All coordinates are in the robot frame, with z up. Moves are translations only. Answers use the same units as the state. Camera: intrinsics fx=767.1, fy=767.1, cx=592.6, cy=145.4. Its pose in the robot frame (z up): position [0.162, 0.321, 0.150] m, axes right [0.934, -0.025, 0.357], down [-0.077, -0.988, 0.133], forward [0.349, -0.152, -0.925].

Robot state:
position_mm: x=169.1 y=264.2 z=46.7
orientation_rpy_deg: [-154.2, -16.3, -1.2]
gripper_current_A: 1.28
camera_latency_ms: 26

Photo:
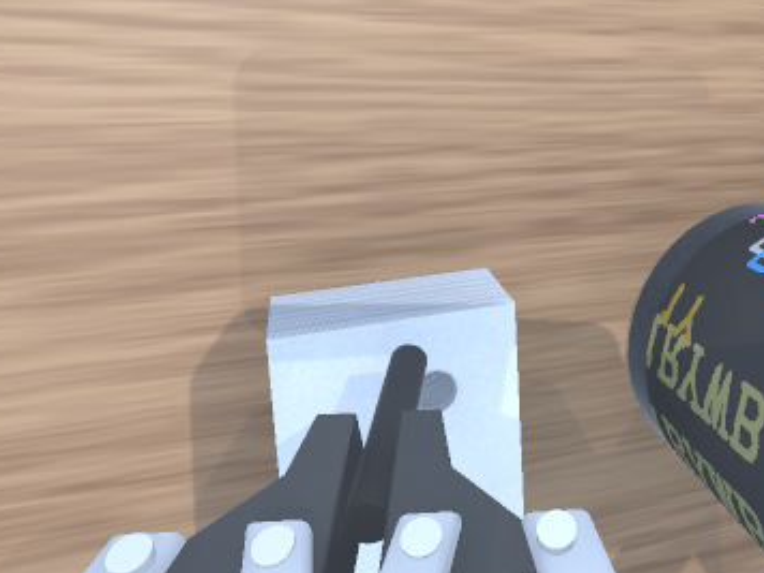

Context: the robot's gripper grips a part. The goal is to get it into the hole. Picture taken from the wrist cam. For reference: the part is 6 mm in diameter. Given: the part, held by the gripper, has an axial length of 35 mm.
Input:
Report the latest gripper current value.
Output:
1.28 A
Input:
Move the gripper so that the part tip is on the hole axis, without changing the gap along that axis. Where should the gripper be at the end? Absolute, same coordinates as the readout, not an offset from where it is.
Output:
x=173.6 y=255.4 z=46.7
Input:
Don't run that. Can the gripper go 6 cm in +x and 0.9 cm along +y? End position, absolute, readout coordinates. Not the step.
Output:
x=229.1 y=273.2 z=46.7
